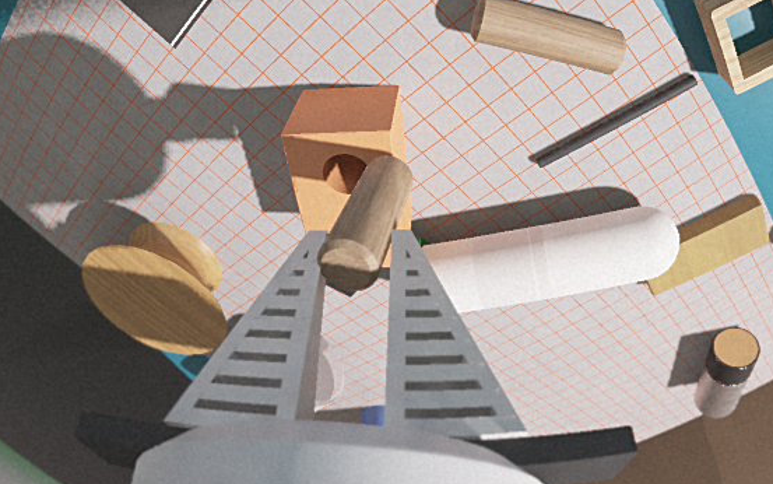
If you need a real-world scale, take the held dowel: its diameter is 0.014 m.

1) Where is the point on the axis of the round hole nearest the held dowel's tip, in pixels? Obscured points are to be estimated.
(345, 179)

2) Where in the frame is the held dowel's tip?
(389, 175)

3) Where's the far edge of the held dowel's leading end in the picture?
(385, 192)

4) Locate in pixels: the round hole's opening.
(346, 174)

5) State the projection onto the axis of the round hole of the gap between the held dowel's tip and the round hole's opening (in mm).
2.3

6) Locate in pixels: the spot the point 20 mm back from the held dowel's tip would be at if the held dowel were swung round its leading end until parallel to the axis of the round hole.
(382, 222)

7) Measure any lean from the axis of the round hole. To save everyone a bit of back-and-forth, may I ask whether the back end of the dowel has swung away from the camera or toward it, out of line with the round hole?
Toward

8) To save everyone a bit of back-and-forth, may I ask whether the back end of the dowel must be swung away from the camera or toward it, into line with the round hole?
Away

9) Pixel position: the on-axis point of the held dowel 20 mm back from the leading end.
(372, 212)

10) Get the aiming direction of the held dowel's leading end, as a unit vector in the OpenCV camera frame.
[0.18, -0.42, 0.89]

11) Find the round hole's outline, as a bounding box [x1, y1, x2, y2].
[322, 154, 371, 194]

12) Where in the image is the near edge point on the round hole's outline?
(350, 154)

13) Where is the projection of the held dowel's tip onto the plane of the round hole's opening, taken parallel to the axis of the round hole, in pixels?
(390, 171)

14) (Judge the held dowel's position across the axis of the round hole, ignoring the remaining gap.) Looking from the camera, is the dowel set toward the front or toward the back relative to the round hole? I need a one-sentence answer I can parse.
It is set toward the front.

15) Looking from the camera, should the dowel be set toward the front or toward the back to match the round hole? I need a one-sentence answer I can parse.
It should be set toward the back.

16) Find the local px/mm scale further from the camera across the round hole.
2.7
